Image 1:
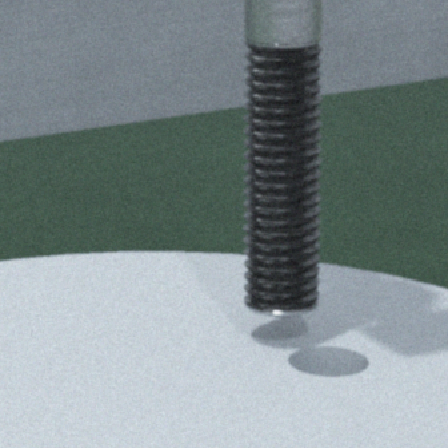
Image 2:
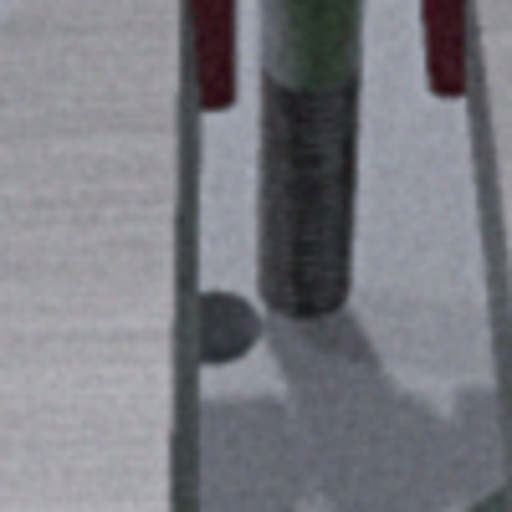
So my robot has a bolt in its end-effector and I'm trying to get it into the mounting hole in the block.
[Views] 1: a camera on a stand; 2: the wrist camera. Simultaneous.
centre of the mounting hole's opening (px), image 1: (328, 361)
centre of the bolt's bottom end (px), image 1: (281, 305)
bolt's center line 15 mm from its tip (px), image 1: (282, 165)
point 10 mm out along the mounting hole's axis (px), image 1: (332, 268)
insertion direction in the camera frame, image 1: [0.00, 0.94, 0.34]
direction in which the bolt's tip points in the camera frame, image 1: [0.02, 0.95, 0.31]
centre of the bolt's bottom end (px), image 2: (303, 288)
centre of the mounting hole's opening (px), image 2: (212, 327)
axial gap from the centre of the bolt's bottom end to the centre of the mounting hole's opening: 3.6 mm
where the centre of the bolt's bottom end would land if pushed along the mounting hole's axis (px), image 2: (304, 314)
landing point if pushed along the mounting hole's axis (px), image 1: (280, 338)

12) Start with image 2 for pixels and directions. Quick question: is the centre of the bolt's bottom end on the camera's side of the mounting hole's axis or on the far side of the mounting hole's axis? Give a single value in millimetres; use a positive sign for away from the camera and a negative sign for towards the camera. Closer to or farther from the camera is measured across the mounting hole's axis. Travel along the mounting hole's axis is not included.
0.8

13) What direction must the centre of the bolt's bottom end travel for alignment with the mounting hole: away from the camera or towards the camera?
towards

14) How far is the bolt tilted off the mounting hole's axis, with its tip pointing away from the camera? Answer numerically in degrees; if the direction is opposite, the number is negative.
0

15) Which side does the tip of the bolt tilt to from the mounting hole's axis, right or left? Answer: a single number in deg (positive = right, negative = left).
-2

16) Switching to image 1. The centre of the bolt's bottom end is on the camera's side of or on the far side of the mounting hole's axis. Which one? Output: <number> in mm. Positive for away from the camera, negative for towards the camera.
5.9
